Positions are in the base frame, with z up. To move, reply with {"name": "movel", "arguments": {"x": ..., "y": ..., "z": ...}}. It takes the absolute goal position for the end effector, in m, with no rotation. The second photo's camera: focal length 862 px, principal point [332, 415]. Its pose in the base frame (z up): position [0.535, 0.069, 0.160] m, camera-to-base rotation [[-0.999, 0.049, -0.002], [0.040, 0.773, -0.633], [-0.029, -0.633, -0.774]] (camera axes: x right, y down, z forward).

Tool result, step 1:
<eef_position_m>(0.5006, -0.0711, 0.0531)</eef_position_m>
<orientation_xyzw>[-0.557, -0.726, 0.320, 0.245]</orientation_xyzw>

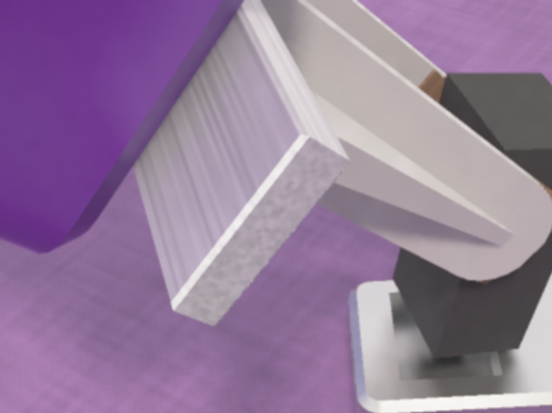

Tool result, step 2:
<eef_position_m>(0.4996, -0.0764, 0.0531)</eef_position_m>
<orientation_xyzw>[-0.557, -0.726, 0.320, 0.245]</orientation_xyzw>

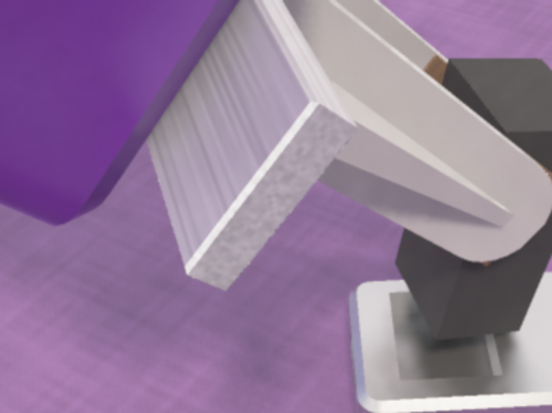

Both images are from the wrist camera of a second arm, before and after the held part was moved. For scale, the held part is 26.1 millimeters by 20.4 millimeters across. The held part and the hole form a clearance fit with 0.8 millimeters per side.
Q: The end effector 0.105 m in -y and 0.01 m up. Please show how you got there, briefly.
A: Now at (0.4996, -0.0764, 0.0531)
Move by (0.0000, -0.1050, 0.0100)
x: 0.4996 + 0.0000 = 0.4996
y: -0.0764 - 0.1050 = -0.1814
z: 0.0531 + 0.0100 = 0.0631
So: {"name": "movel", "arguments": {"x": 0.4996, "y": -0.1814, "z": 0.0631}}
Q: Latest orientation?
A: [-0.557, -0.726, 0.320, 0.245]
